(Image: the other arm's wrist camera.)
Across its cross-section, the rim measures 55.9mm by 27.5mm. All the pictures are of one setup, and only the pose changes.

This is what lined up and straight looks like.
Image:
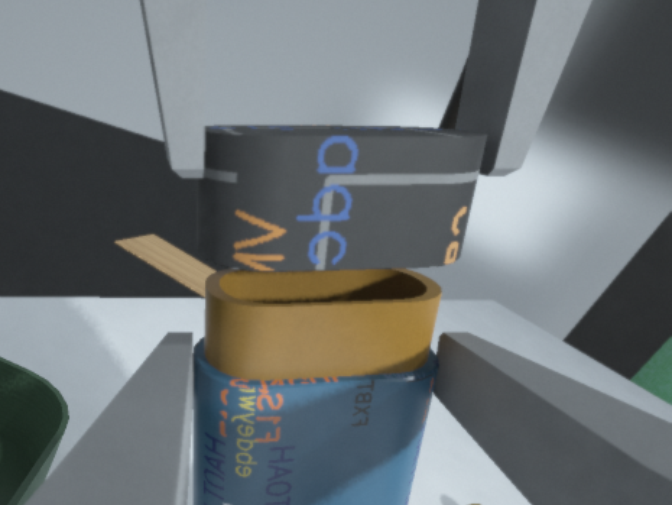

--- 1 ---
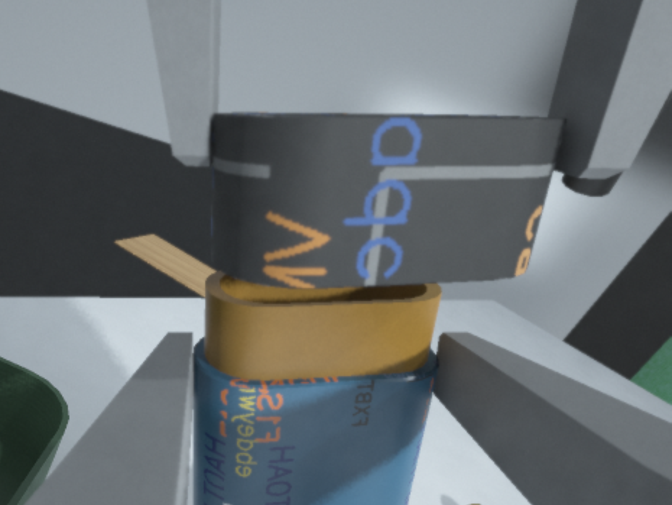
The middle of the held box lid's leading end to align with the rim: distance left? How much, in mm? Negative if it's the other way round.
+8.3

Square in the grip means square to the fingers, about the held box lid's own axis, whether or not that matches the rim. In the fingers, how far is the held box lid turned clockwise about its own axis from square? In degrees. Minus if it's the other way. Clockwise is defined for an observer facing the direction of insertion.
-16

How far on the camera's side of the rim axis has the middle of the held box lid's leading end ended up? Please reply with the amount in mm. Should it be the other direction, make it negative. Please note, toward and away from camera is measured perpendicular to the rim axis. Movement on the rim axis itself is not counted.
+18.5

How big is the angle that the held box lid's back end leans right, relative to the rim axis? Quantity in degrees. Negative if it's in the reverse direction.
0
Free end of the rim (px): [322, 283]

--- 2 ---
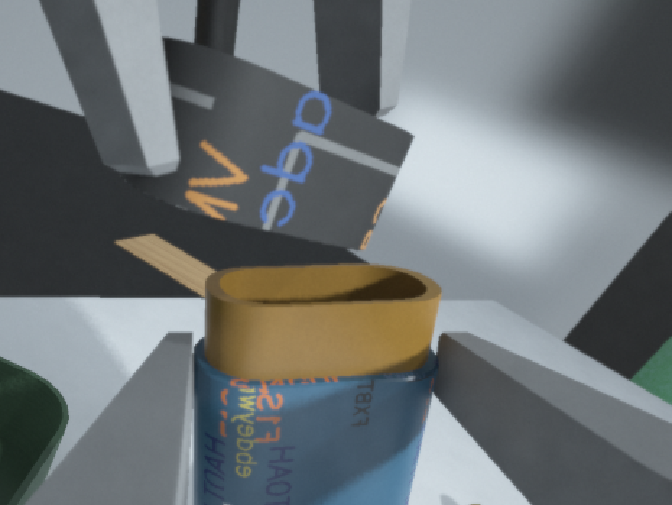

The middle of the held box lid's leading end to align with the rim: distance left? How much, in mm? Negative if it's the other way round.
-17.5

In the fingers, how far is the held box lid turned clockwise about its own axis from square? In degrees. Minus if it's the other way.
+11

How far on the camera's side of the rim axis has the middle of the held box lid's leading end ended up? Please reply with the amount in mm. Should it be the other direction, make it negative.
+4.6

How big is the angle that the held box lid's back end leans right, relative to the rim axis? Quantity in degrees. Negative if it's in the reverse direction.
+17
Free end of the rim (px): [322, 283]

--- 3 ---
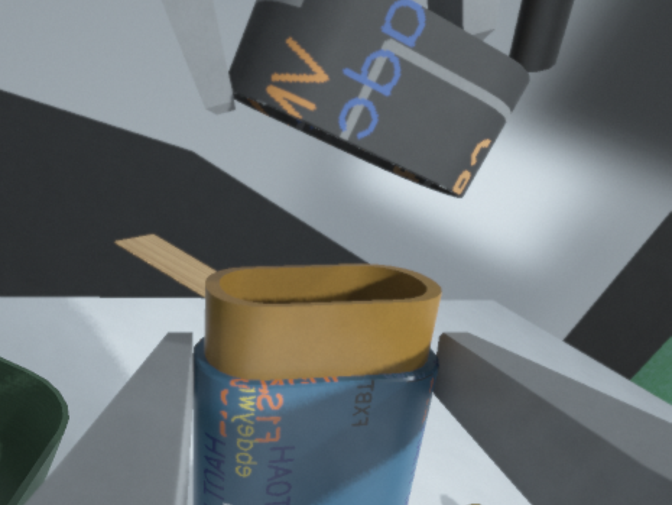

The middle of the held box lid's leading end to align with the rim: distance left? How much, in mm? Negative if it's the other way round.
+1.2

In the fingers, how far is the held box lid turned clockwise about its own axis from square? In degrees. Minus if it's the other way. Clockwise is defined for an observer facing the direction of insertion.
-9

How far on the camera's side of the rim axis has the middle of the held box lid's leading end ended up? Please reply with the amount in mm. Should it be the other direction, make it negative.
-7.4

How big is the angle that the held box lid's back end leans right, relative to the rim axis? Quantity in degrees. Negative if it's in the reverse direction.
+20
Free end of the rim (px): [322, 283]

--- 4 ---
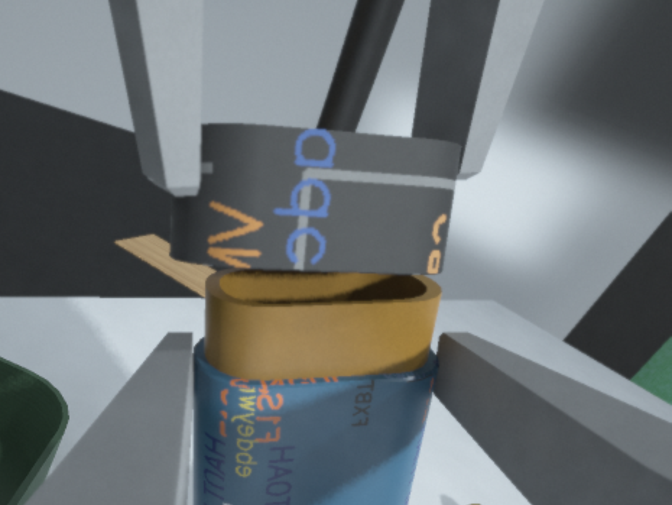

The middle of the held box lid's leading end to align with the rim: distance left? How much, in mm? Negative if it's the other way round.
-4.5

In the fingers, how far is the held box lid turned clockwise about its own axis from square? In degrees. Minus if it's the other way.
+12

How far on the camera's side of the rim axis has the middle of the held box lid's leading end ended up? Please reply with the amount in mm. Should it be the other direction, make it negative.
+7.0

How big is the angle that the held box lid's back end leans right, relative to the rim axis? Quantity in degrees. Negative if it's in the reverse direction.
0
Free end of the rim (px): [322, 283]

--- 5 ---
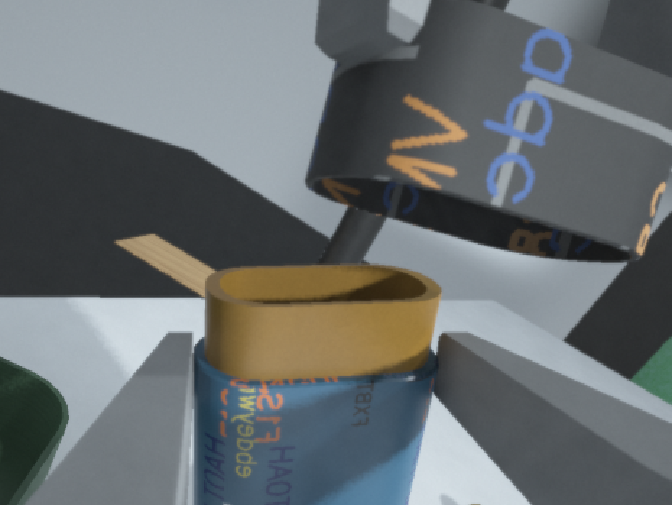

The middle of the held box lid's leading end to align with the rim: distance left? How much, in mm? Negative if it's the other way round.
+25.8

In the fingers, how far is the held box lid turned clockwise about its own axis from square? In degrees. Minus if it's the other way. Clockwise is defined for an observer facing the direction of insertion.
+14

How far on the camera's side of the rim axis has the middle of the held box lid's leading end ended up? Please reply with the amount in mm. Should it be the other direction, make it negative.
+16.5

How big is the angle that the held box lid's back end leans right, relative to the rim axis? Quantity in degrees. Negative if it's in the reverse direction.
+6
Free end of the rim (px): [322, 283]

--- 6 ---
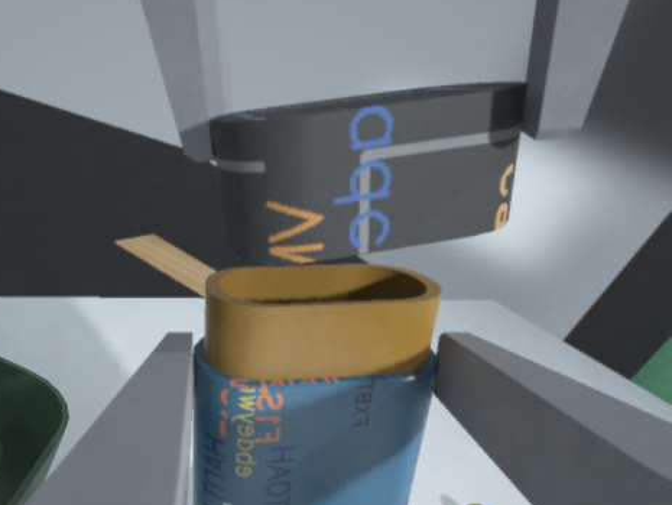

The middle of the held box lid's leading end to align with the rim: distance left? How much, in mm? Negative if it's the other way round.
+7.2

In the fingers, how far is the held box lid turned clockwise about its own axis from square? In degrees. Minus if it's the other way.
-28

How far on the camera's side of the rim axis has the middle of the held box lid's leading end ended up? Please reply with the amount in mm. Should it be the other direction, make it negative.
+4.0

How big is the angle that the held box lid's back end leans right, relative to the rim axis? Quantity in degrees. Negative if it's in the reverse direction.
-7
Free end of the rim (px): [322, 283]

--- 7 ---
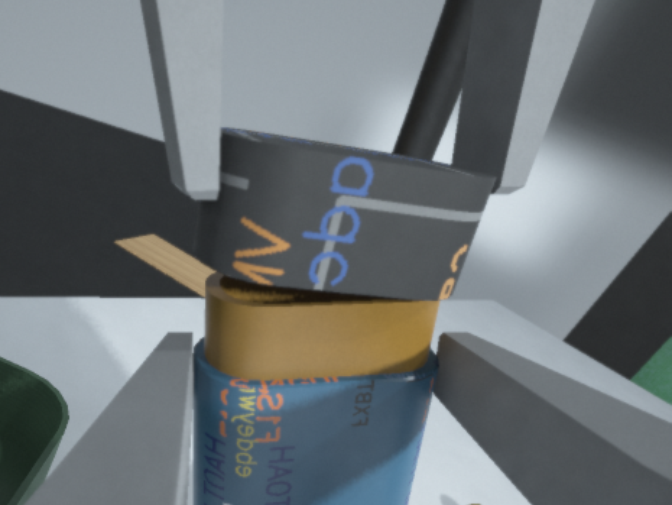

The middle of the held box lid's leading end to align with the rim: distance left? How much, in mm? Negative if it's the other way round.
-0.3

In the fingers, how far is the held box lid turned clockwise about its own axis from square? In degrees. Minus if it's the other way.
+4

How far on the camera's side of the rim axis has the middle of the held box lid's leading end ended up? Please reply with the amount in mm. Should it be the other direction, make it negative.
+3.7

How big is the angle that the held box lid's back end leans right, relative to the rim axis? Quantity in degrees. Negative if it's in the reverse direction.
+8
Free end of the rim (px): [322, 283]
